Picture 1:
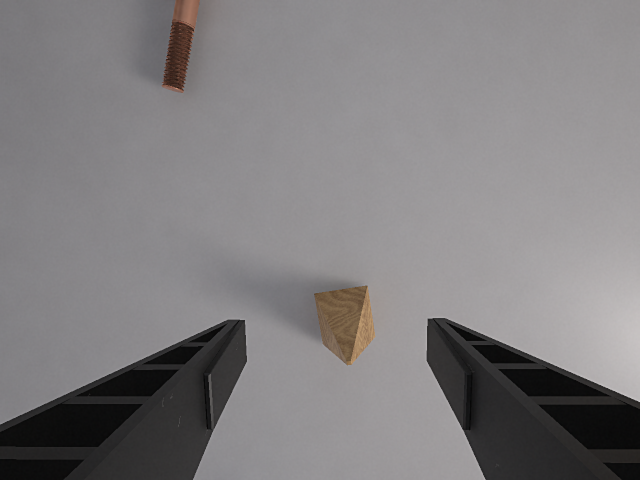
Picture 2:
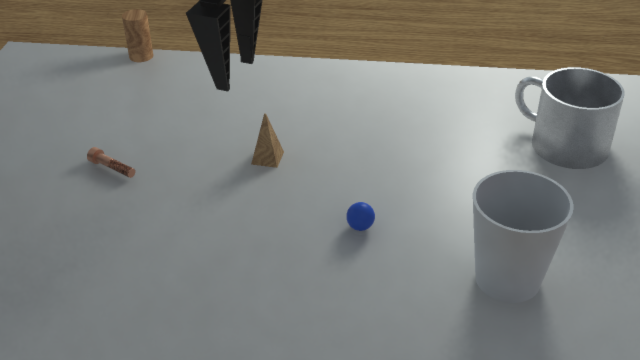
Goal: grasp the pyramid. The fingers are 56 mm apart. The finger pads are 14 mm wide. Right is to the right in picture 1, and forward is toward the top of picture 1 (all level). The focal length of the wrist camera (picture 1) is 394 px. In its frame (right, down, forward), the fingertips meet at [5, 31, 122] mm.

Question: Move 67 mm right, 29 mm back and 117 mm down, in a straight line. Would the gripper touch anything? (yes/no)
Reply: yes
